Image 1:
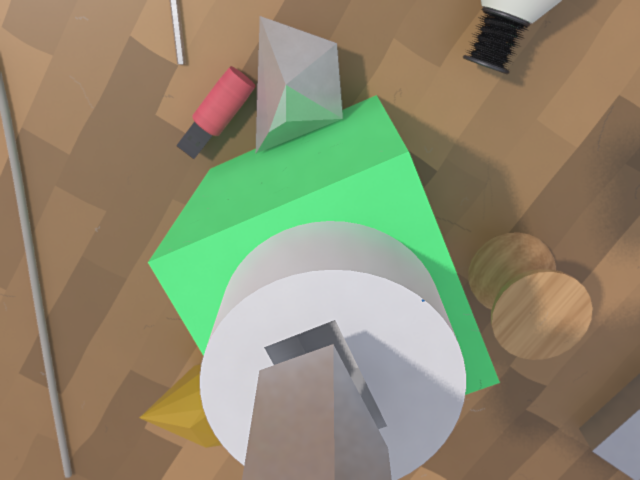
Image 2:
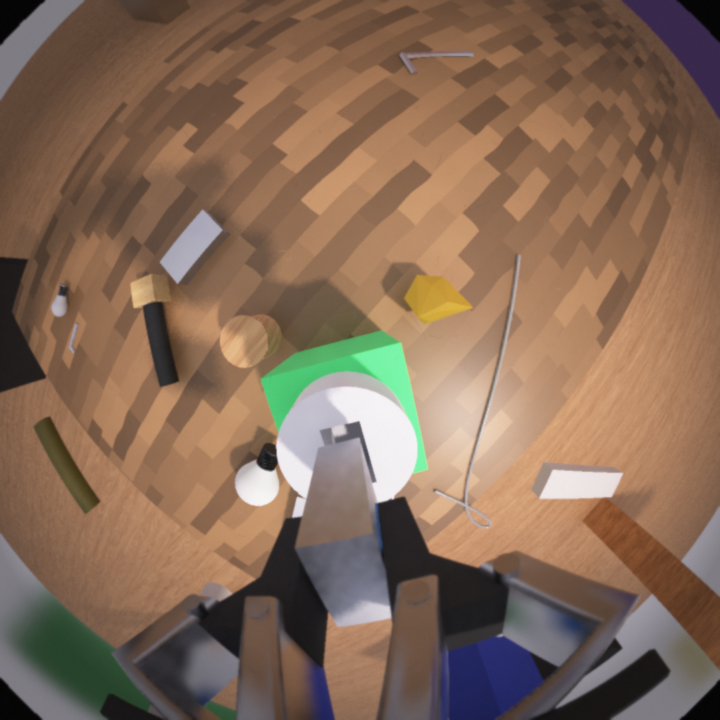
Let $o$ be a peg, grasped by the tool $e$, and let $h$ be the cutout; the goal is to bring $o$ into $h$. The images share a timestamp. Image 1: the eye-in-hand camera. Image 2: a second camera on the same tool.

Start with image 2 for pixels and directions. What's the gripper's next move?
Tilt the peg's rear end 5 deg further from the camera, pivoting on its tip. Shift the peg 2.3 mm nearer to the camera. Then guide it straight in.
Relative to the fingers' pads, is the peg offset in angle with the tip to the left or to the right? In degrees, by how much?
3 deg left
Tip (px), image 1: (326, 410)
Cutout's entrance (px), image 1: (327, 387)
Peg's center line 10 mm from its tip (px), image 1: (325, 448)
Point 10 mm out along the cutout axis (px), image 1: (327, 417)
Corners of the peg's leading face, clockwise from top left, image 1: (259, 370), (333, 344), (388, 447), (319, 469)
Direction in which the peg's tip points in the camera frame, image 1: [0.01, -0.46, 0.89]
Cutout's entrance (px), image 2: (349, 457)
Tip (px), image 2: (349, 476)
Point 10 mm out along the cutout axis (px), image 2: (349, 470)
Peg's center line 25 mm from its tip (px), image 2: (350, 512)
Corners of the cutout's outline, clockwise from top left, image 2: (319, 430), (359, 420), (377, 482), (339, 490)
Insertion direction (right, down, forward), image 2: [-0.03, -0.16, 0.99]
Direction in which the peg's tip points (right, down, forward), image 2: [-0.05, -0.08, 1.00]
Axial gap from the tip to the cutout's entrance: 10.9 mm
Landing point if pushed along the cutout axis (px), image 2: (349, 462)
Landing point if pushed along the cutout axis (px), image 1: (325, 378)
